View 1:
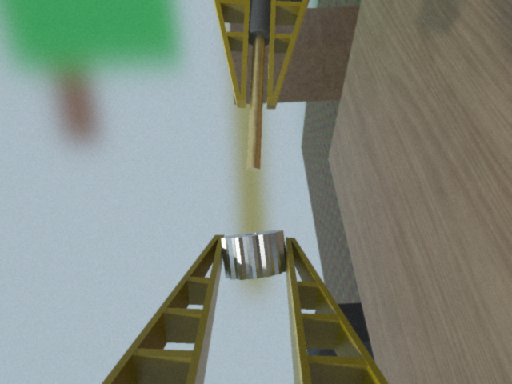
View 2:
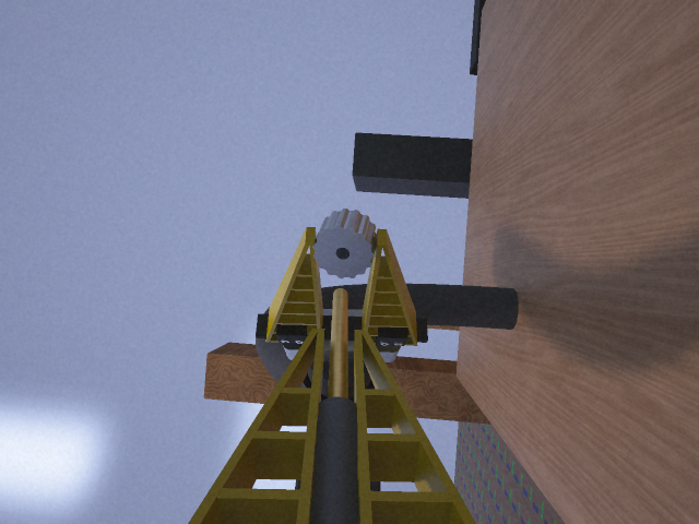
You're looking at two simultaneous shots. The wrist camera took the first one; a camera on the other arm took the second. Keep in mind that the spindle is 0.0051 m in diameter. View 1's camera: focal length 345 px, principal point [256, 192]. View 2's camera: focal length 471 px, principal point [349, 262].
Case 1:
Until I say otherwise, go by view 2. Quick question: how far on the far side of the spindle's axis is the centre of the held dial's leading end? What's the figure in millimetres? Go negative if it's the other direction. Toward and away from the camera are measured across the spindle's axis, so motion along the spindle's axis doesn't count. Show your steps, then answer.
View 2: leading end at [342, 253], spindle at [340, 294]
View 1: leading end at [252, 234], spindle at [253, 169]
Let g be the gap along the axis, d the offset away from view 2's camera, and s the offset to the right in view 2
s ≈ 0.4 mm
In view 2 it looks 15.8 mm out along the axis: 0.5 g - 0.86 d = 15.8
In view 1 it looks 24.5 mm out along the axis: 0.97 g - 0.25 d = 24.5
Solving: g = 24.1 mm, d = -4.3 mm
=> -4.3

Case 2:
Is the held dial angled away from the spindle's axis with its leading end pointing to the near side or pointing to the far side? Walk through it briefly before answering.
Leading end at [342, 253]
10 mm back along its center line: [347, 240]
If it were straight, that would be at [343, 242]
The difference has a component of 2.9 px to the near side
At about 2.27 px/mm, that's 2.9 / 2.27 = 1.3 mm
Its rear end leans asin(1.3 / 10) = 7° that way, so its leading end points to the far side
=> far side

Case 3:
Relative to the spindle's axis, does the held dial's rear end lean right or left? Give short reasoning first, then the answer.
Leading end at [342, 253]
10 mm back along its center line: [347, 240]
If it were straight, that would be at [343, 242]
The difference has a component of 3.9 px right
At about 2.48 px/mm, that's 3.9 / 2.48 = 1.6 mm
Its rear end leans asin(1.6 / 10) = 9° that way, so its leading end points left
=> right
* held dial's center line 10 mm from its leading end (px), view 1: [255, 260]
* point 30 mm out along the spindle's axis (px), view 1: [250, 248]
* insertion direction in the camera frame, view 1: [0.04, -0.98, 0.19]
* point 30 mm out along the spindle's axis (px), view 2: [341, 256]
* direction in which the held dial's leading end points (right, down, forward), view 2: [-0.16, 0.55, -0.82]
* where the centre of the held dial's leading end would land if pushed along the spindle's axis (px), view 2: [342, 284]
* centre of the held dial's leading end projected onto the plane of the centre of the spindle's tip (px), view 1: [254, 172]
